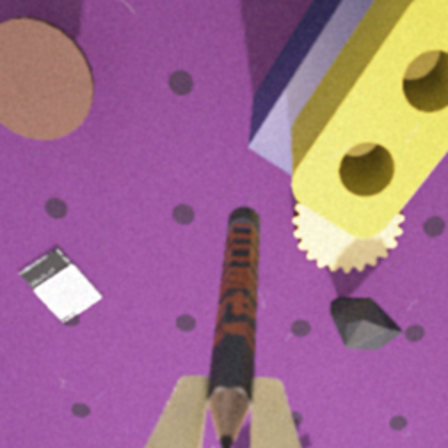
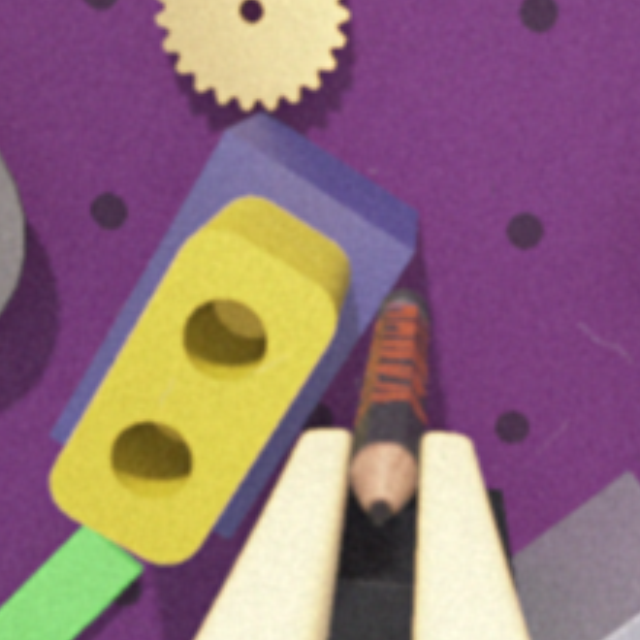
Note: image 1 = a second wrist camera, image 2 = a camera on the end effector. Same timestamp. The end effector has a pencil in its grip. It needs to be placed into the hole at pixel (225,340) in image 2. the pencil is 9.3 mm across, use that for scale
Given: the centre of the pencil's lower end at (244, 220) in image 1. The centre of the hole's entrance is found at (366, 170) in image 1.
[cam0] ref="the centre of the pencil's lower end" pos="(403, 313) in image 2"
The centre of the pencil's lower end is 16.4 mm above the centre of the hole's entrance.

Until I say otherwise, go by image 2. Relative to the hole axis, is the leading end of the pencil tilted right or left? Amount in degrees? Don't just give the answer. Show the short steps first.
Leading end at (403, 313)
50 mm back along its center line: (394, 387)
If it were straight, that would be at (394, 387)
The difference has a component of 0.0 px left
At about 6.84 px/mm, that's 0.0 / 6.84 = 0.0 mm
Its back end leans asin(0.0 / 50) = 0° that way
=> 0°
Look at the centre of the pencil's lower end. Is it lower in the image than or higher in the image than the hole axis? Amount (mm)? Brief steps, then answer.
Leading end at (403, 313), hole at (225, 340)
Gap along the axis ≈ 16.4 mm
Pushed straight in, it lands at (406, 295)
Its miss has a component of 44.4 px up in the image
Scale that way ≈ 5.01 px/mm
Offset = 44.4 / 5.01 = 8.9 mm
=> Higher, 8.9 mm
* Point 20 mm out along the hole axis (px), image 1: (373, 195)
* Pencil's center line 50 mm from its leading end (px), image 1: (237, 306)
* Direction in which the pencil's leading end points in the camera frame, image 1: [0.00, -0.59, 0.81]
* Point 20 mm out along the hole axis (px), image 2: (207, 366)
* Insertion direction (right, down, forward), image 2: [-0.02, -0.33, 0.94]
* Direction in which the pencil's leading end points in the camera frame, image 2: [-0.02, -0.33, 0.94]
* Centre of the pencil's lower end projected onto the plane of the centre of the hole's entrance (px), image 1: (246, 198)
